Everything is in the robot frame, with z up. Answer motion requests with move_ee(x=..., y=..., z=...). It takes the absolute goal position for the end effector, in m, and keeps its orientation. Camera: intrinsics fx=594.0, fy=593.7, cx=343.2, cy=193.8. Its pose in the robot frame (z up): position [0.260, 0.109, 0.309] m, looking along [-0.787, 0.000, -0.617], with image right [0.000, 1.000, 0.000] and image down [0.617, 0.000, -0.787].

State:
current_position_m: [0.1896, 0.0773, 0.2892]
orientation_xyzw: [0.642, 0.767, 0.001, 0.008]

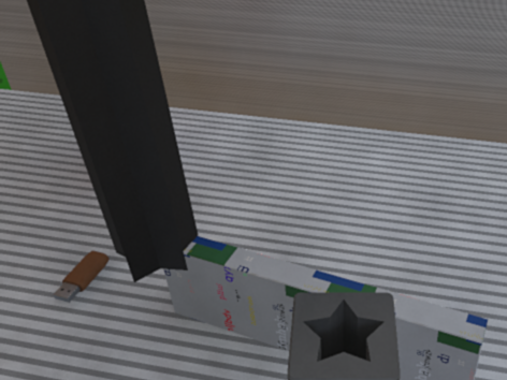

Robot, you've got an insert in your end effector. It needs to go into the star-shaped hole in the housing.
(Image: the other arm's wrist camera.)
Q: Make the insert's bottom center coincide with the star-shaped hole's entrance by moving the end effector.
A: move_ee(x=0.1916, y=0.1069, z=0.2718)
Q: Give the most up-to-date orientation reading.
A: [0.642, 0.767, 0.001, 0.008]
